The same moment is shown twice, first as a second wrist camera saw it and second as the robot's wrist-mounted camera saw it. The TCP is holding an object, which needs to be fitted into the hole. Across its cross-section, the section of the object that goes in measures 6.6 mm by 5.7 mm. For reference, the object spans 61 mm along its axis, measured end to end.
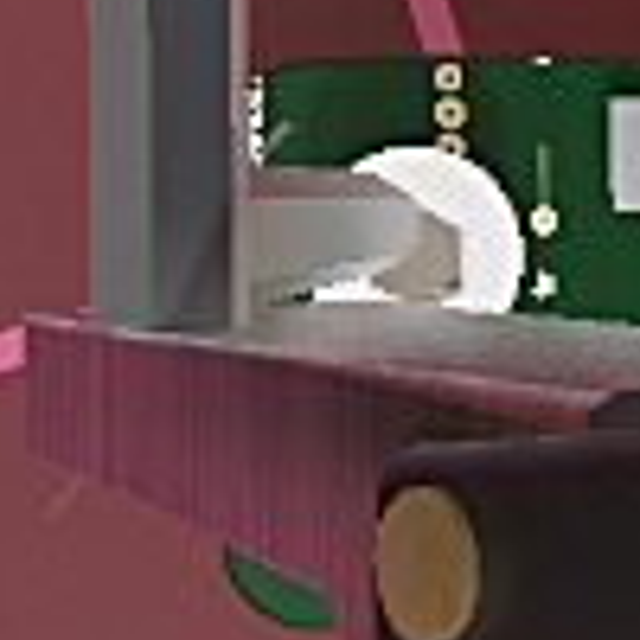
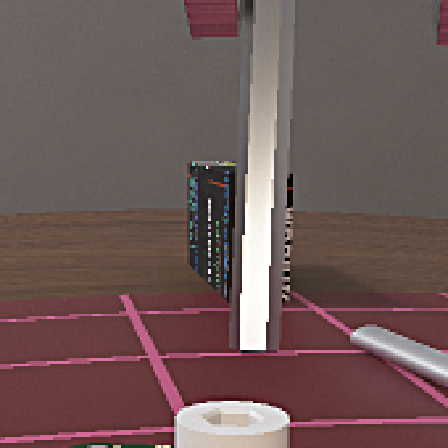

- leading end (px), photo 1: [375, 224]
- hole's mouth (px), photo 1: [414, 256]
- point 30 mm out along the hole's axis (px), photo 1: [438, 275]
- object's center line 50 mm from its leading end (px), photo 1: [213, 238]
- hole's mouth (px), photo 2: [232, 417]
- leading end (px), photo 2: [253, 351]
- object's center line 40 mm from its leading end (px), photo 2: [267, 49]
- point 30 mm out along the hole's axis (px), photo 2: [236, 184]
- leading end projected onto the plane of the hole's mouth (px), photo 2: [252, 411]
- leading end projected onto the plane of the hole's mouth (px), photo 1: [372, 222]
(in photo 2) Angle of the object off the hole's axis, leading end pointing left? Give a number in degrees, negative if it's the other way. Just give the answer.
1
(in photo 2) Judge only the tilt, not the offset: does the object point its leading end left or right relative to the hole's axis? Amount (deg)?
left, 1°
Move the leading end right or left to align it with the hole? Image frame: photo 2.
left
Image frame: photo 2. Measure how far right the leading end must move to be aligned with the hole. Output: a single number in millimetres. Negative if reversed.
-2.6
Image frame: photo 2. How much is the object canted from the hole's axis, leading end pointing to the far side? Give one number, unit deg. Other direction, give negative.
-9
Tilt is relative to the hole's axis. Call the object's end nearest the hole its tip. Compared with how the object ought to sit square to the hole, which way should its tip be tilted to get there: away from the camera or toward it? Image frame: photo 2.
Away from the camera
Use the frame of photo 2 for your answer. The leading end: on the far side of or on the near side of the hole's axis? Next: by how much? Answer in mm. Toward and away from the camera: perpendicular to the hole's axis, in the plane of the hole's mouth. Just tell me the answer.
far side, 2.7 mm
